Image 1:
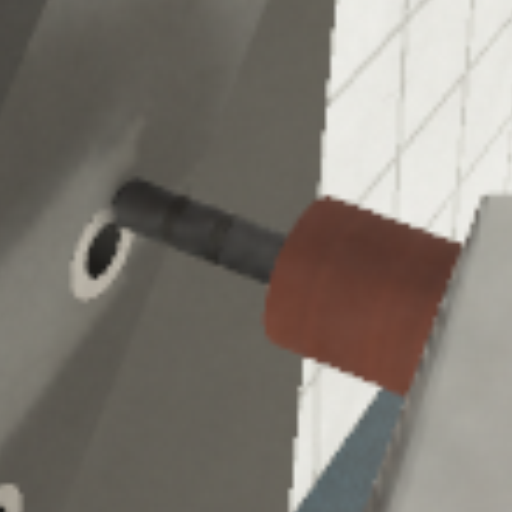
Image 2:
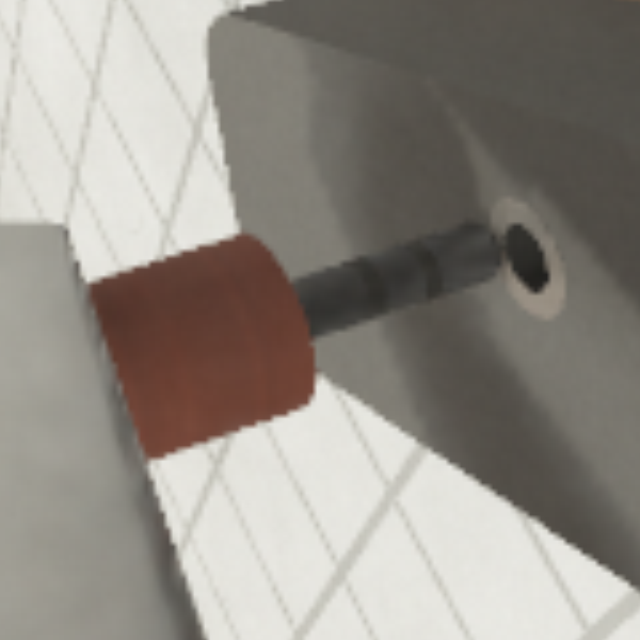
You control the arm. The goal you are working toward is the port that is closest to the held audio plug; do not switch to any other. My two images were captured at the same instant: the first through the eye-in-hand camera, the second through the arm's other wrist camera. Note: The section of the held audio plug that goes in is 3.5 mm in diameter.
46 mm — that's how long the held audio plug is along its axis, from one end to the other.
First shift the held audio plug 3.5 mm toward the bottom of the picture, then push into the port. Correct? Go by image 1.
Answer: Yes. It's already straight, so go ahead.
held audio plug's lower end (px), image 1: [122, 200]
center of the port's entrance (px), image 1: [102, 250]
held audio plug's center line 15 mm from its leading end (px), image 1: [318, 275]
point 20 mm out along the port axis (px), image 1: [366, 355]
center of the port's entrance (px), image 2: [526, 258]
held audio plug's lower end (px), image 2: [488, 247]
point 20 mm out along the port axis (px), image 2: [200, 368]
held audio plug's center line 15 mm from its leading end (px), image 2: [253, 326]
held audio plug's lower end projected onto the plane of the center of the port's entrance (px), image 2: [490, 246]
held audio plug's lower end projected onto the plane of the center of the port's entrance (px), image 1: [120, 199]
